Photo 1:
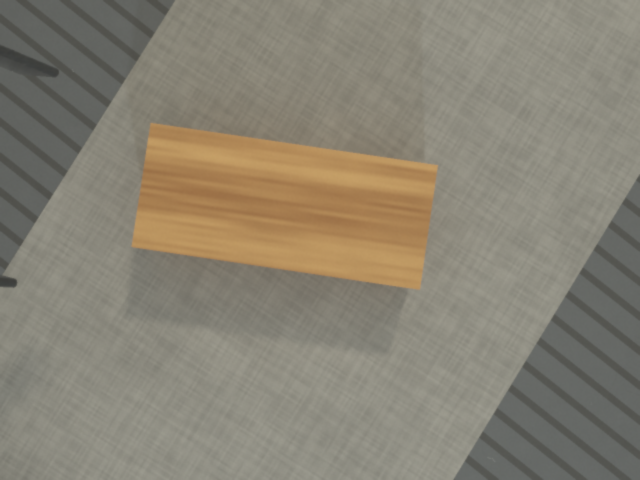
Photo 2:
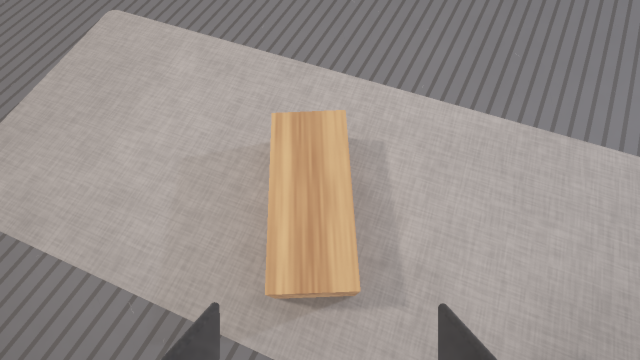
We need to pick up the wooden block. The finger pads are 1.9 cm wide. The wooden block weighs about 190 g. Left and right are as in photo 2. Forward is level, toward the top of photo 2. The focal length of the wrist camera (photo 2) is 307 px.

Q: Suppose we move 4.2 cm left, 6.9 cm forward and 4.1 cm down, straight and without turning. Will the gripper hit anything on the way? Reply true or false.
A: false

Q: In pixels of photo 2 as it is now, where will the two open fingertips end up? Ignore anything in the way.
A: (184, 184) and (310, 183)

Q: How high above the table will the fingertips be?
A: 8.8 cm
